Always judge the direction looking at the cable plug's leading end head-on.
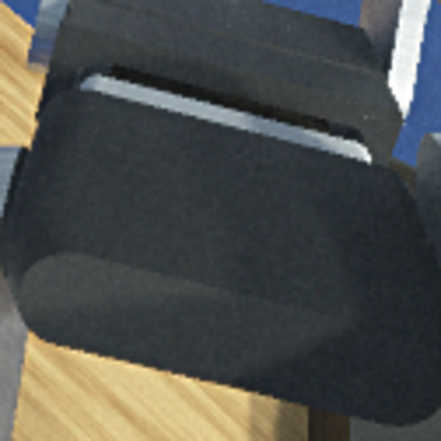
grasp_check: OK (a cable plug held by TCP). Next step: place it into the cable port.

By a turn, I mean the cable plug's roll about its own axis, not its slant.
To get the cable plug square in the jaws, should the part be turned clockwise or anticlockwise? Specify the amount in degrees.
clockwise, 17°
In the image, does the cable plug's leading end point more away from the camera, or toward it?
away
